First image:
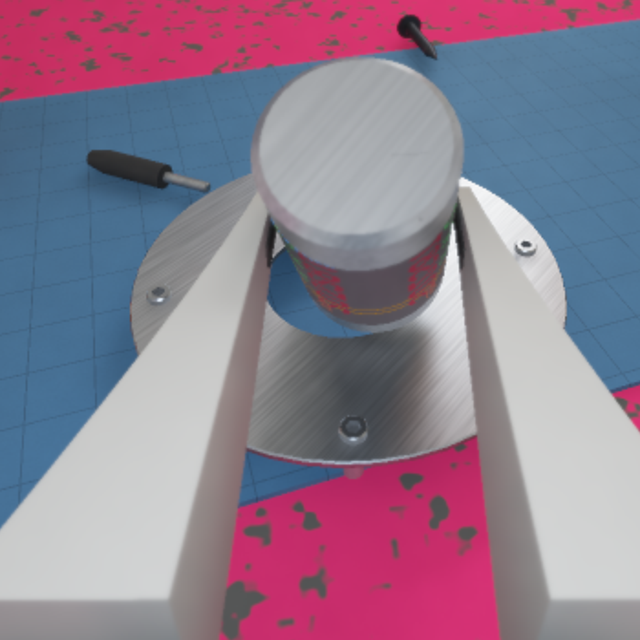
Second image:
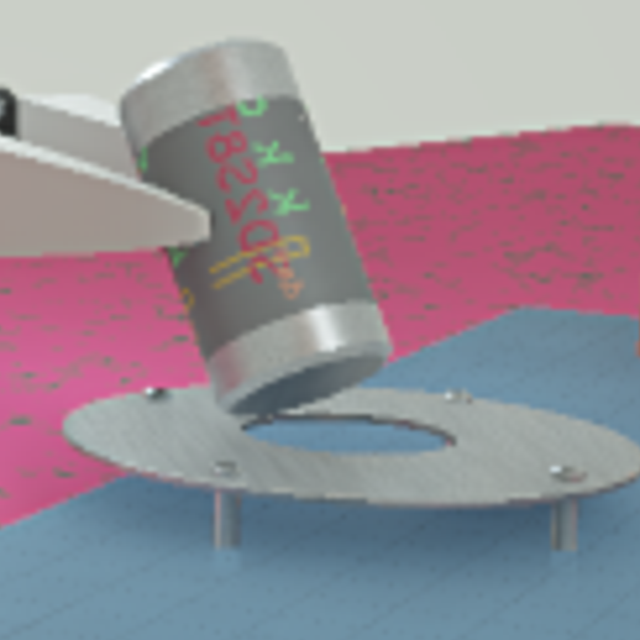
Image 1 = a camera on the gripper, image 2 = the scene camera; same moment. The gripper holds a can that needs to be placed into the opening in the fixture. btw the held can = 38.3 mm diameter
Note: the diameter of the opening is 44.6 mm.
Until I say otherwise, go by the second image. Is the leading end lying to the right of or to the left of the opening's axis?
left

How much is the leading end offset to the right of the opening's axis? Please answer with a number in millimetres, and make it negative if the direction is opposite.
-8.9

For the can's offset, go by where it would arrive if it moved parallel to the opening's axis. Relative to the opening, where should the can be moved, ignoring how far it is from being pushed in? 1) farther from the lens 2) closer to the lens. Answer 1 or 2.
1

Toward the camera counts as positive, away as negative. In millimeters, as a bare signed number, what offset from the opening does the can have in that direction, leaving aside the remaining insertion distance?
3.7

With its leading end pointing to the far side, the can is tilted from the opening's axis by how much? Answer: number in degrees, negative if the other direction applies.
-23

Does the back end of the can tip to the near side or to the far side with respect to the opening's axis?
far side

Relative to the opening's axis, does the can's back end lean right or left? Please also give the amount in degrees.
22° left
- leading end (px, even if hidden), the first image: (373, 262)
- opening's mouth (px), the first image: (343, 277)
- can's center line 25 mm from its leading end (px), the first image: (369, 231)
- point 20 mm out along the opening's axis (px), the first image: (342, 222)
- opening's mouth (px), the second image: (348, 433)
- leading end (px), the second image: (308, 386)
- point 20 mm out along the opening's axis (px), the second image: (353, 339)
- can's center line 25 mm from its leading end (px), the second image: (269, 277)
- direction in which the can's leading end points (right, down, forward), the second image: [0.29, 0.92, -0.25]
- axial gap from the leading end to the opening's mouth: 10.1 mm
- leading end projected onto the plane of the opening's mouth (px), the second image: (305, 434)
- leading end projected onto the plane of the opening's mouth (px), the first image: (373, 289)

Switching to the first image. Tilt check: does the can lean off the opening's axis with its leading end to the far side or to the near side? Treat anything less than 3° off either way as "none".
far side

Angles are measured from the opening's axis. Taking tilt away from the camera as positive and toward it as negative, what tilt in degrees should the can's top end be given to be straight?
+31°
